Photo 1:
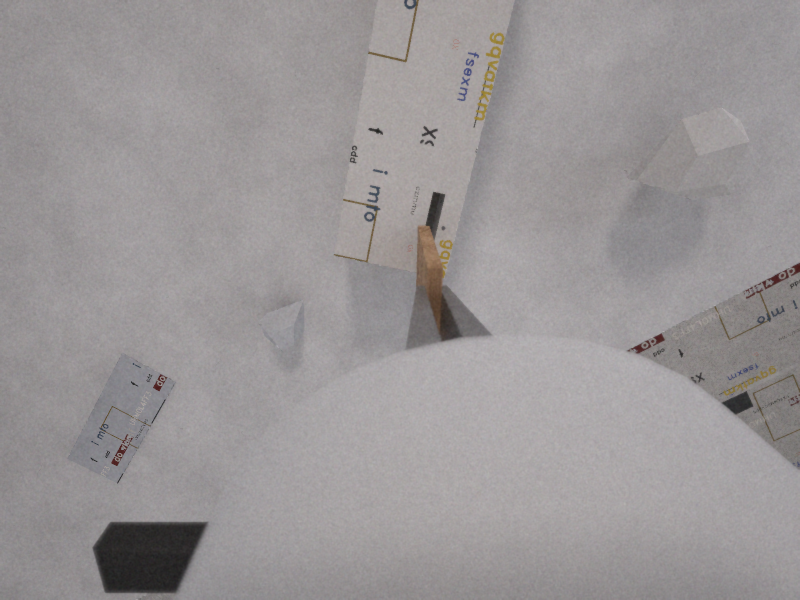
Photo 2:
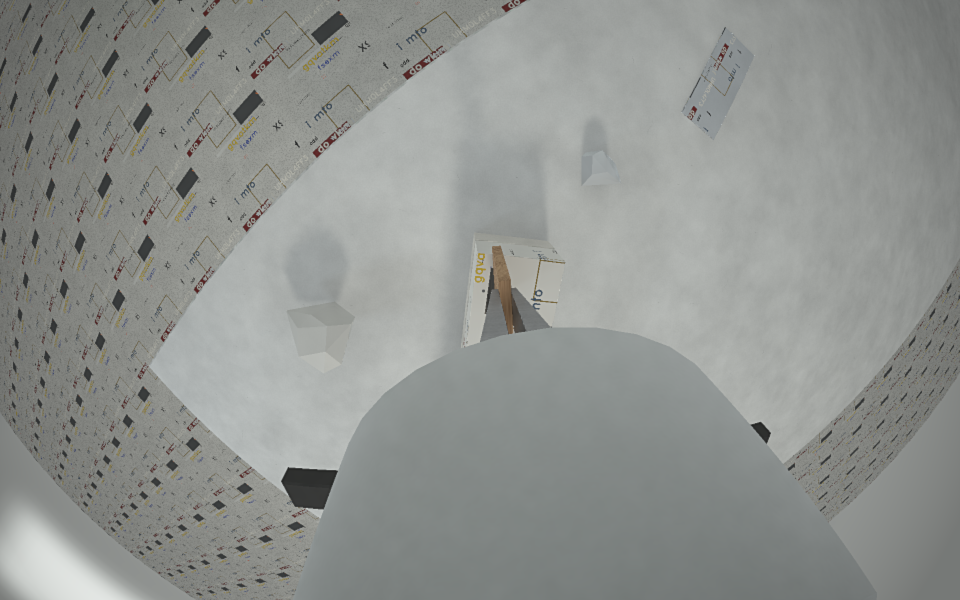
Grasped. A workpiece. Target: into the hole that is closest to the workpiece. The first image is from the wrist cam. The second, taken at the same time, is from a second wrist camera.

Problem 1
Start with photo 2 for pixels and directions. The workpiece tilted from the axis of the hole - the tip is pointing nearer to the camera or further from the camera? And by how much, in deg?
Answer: further, 1.9°

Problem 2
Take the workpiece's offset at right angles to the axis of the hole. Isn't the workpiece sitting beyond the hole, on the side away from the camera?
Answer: No

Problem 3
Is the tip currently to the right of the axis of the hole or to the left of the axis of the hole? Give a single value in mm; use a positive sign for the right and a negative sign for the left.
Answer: 6.7

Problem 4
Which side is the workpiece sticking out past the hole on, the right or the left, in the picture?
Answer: right

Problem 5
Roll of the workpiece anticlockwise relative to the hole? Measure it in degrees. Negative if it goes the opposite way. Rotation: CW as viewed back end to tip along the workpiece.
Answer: 11.1

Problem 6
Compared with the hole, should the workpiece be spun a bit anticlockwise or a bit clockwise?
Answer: clockwise
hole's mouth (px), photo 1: (431, 225)
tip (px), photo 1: (422, 257)
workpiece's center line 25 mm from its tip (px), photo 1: (425, 272)
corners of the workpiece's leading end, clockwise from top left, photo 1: (417, 225), (429, 225), (426, 287), (416, 287)
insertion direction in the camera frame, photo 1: [0.01, -0.33, 0.95]
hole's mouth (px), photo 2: (492, 291)
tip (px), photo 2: (497, 270)
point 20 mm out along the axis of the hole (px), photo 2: (494, 303)
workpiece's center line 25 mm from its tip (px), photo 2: (500, 282)
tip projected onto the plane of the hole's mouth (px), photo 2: (497, 268)
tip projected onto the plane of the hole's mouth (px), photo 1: (422, 255)
